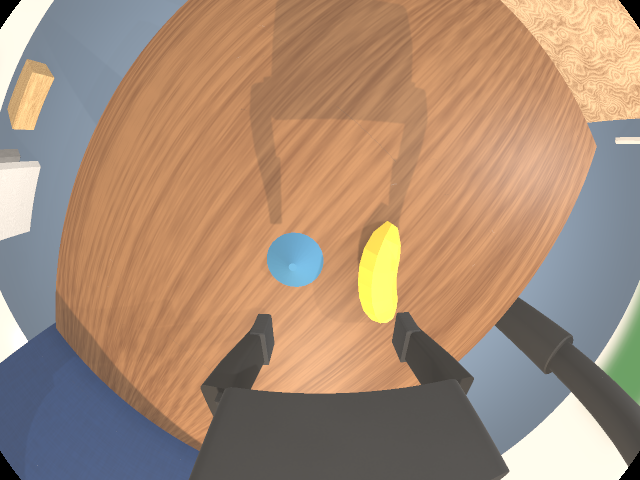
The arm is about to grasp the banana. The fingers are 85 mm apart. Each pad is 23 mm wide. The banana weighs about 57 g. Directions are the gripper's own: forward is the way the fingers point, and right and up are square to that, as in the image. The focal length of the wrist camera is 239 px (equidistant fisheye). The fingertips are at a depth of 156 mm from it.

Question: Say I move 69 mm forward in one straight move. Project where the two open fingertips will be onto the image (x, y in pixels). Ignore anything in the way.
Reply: (285, 289) and (374, 288)

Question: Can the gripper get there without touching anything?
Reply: No

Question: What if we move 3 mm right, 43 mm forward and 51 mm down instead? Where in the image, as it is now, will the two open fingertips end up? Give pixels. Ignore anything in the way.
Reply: (288, 347) and (378, 346)

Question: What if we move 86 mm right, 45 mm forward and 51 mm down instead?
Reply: (375, 345) and (451, 336)
